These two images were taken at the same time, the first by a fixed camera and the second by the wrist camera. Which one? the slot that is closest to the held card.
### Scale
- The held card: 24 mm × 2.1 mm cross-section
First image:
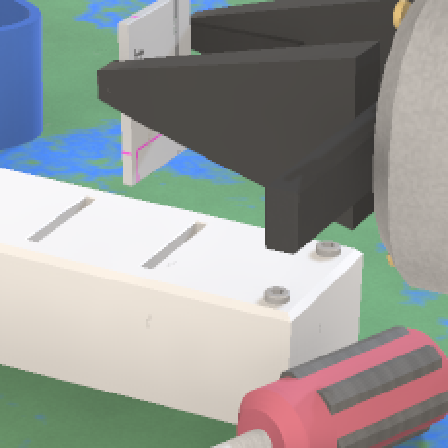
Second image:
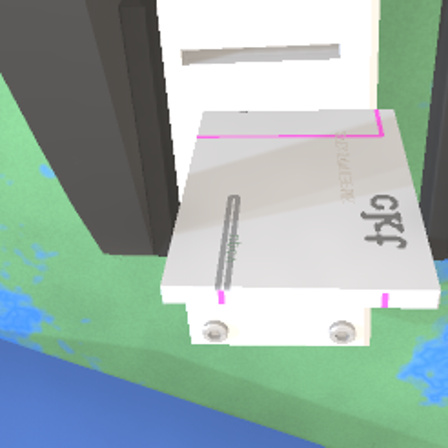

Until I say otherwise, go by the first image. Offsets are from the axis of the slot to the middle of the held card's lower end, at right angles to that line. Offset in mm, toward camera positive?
5 mm

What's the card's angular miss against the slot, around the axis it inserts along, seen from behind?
2 degrees clockwise

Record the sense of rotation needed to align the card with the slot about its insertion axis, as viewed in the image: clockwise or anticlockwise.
anticlockwise

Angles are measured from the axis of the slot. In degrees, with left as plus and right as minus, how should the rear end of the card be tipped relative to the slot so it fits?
-2°

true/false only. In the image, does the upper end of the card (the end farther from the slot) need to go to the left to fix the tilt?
false

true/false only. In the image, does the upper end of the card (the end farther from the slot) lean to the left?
true

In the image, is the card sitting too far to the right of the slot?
No

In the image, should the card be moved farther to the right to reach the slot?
Yes

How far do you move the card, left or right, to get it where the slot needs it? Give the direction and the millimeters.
3 mm right
